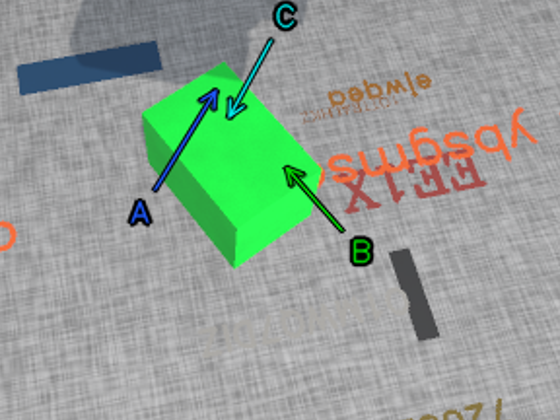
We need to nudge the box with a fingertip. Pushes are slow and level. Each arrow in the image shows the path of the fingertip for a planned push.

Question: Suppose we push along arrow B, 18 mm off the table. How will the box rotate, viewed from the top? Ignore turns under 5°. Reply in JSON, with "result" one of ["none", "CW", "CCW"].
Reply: {"result": "CCW"}
